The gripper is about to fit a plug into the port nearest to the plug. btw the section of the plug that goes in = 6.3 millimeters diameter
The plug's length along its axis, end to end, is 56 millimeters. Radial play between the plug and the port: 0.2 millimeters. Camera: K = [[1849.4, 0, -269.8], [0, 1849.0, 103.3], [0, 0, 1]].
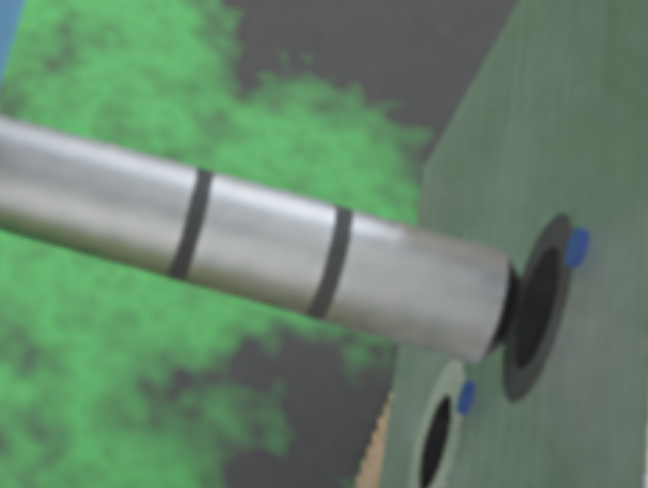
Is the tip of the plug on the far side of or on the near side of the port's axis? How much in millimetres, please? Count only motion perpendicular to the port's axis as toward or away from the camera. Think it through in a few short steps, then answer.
Leading end at (505, 311), port at (537, 307)
Gap along the axis ≈ 1.1 mm
Pushed straight in, it lands at (525, 316)
Its miss has a component of 9.0 px to the far side
Scale that way ≈ 4.89 px/mm
Offset = 9.0 / 4.89 = 1.8 mm
Final answer: 1.8 mm to the far side

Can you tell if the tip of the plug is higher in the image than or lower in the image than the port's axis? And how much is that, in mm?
0.6 mm lower

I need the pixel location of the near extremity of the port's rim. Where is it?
(553, 312)

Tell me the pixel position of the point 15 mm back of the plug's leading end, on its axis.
(225, 234)

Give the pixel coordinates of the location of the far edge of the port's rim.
(521, 303)

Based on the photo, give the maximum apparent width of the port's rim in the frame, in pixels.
127

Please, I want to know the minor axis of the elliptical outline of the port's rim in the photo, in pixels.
33

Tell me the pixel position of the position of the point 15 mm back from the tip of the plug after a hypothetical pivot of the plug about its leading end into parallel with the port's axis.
(225, 234)

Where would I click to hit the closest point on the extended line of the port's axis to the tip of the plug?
(516, 302)

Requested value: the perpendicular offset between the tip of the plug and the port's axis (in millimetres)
1.9
